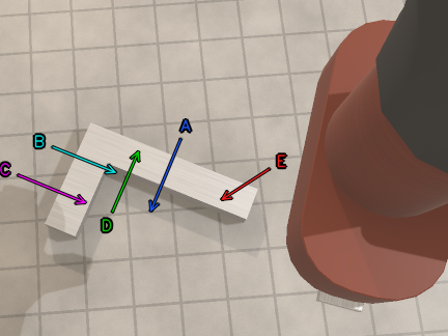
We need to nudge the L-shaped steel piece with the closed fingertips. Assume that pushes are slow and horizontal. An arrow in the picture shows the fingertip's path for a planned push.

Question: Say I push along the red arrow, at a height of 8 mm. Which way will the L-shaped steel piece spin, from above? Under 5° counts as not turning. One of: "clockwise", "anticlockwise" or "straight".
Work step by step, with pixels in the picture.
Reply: The push goes from (269, 169) to (222, 199).
In the picture, it goes mostly left.
The center of mass is at (139, 179).
The push's line passes below the center of mass.
Pushing left, below the center of mass, turns it clockwise.
Answer: clockwise
